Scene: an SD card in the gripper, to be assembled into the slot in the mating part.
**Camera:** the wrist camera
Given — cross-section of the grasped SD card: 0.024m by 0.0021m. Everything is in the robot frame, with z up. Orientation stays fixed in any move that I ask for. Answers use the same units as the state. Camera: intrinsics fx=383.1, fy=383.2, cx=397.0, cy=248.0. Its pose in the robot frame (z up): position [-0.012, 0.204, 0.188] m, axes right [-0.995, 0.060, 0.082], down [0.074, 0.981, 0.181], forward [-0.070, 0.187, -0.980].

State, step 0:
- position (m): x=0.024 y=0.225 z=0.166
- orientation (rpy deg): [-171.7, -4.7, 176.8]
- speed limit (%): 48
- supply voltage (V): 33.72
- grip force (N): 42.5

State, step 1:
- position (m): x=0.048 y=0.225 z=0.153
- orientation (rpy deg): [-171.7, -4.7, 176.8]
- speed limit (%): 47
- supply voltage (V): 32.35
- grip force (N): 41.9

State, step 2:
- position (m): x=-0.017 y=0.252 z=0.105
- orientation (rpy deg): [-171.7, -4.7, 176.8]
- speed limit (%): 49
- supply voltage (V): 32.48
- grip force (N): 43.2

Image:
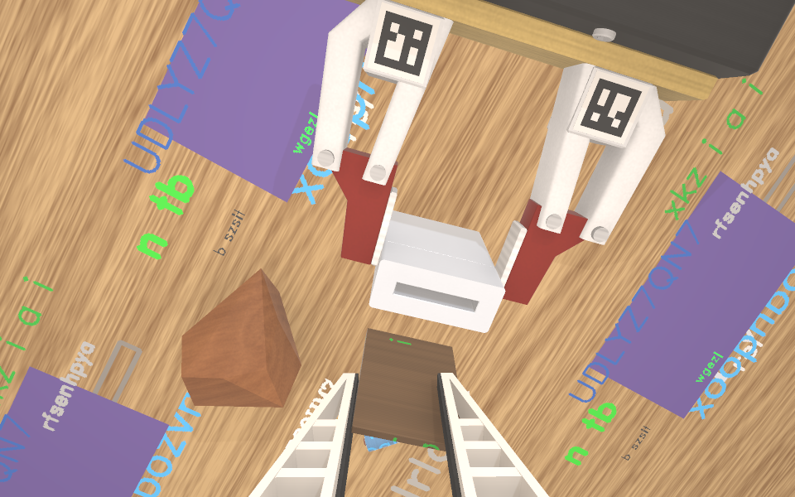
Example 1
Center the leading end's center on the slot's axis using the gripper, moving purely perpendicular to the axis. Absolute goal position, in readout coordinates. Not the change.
x=-0.025 y=0.248 z=0.107
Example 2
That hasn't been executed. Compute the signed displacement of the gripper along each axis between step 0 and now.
x=-0.041 y=0.027 z=-0.061
